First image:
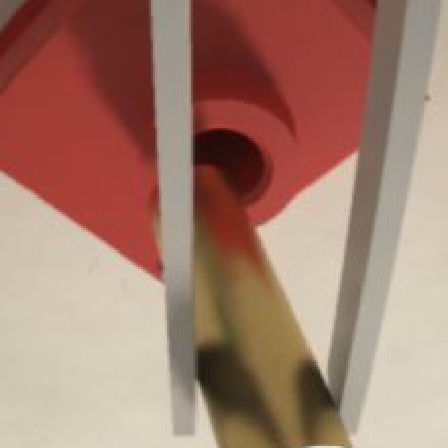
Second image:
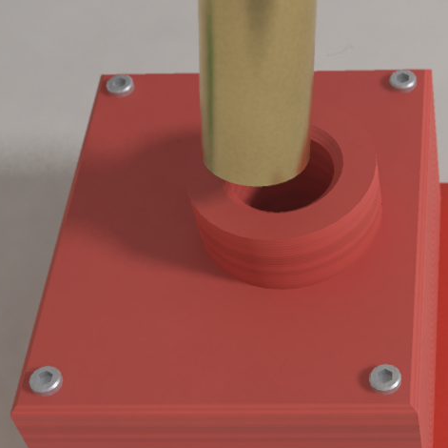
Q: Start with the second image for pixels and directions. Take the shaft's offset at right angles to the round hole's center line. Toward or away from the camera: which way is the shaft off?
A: Toward the camera

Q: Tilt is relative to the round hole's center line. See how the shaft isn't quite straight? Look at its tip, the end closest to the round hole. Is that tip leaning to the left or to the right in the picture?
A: Left

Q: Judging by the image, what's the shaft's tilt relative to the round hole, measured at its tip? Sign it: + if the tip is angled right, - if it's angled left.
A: -11°

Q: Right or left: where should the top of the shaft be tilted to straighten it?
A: left

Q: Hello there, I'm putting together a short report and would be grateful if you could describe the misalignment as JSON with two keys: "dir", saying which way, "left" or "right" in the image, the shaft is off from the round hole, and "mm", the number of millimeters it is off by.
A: {"dir": "left", "mm": 3.7}

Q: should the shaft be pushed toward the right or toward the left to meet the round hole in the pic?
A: toward the right

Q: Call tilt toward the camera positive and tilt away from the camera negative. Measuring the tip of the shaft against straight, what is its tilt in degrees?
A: +8°

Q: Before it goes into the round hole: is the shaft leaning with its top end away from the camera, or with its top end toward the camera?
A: away

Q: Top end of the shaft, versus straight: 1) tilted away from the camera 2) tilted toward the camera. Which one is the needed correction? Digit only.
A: 2
